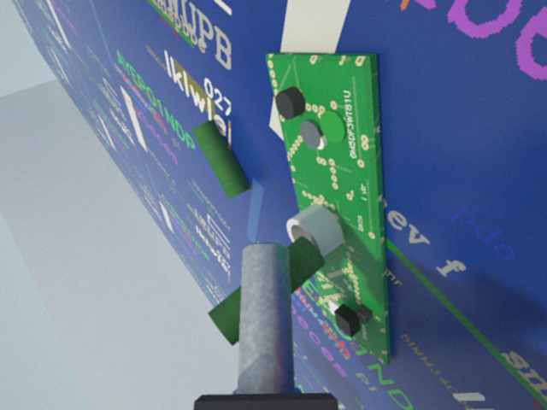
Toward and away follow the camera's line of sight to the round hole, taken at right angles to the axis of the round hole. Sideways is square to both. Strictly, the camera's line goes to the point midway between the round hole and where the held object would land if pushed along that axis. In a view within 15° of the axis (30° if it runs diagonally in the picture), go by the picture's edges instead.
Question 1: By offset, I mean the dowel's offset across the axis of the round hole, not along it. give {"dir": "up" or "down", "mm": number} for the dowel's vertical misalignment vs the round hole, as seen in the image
{"dir": "down", "mm": 4}
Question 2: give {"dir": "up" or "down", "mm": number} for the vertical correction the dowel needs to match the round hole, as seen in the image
{"dir": "up", "mm": 4}
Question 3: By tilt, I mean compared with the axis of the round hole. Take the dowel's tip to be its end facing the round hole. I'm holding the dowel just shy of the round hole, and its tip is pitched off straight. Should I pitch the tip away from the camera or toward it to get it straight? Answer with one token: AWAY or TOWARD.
AWAY
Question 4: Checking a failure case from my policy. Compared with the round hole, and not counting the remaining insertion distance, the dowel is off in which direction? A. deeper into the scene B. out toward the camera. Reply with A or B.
B
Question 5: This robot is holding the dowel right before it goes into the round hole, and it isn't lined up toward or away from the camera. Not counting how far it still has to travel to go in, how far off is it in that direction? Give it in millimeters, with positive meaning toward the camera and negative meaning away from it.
+4 mm
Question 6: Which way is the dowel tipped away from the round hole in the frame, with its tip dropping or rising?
rising
